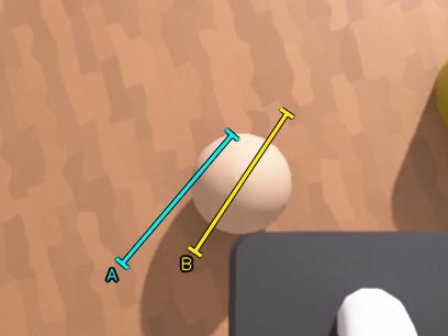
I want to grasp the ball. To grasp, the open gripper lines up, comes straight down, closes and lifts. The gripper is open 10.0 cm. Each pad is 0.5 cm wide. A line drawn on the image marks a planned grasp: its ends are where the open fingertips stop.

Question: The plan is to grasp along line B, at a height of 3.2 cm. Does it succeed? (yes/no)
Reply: yes
